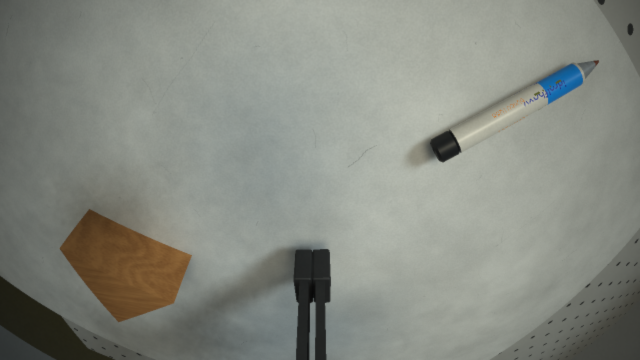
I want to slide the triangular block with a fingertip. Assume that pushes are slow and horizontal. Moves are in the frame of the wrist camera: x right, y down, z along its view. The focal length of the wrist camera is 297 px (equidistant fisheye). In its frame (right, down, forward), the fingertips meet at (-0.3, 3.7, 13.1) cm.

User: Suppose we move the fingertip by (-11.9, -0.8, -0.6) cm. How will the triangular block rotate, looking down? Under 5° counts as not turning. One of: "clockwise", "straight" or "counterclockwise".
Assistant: counterclockwise
